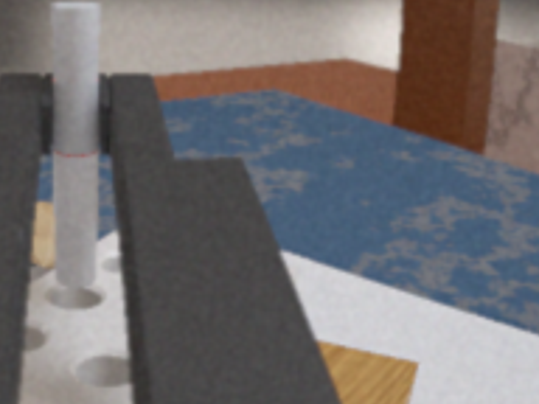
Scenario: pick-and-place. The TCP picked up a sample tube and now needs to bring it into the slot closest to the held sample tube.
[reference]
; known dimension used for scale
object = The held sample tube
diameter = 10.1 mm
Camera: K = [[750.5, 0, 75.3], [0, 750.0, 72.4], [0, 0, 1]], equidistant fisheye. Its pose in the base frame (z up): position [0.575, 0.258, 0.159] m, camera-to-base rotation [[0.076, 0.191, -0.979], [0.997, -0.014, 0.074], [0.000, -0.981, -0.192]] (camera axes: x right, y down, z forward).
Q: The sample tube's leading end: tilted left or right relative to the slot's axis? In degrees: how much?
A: 0 degrees
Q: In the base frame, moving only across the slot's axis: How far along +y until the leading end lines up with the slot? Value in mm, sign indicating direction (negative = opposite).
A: 0.1
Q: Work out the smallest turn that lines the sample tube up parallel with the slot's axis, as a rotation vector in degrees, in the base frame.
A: [0, 0, 0]
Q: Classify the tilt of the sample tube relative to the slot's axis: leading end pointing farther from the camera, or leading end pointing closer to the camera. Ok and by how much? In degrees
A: 0 degrees
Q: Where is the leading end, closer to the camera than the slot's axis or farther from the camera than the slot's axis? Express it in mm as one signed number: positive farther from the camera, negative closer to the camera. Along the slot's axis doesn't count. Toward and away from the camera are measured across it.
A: -0.8
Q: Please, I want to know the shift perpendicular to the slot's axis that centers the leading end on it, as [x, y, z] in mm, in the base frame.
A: [-0.8, 0.1, 0.0]
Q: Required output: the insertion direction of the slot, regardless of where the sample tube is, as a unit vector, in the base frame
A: [0.00, 0.00, -1.00]
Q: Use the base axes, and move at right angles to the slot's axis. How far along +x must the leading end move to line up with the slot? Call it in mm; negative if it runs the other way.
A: -0.8
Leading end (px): (75, 279)
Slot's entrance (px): (76, 295)
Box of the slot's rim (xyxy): [49, 283, 102, 307]
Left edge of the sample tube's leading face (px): (56, 279)
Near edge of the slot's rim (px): (76, 307)
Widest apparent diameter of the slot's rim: 53 px
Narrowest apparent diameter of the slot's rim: 24 px
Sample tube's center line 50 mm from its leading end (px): (75, 76)
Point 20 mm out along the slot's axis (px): (76, 220)
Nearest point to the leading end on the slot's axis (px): (76, 278)
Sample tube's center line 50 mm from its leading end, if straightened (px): (75, 76)
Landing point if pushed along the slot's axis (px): (75, 296)
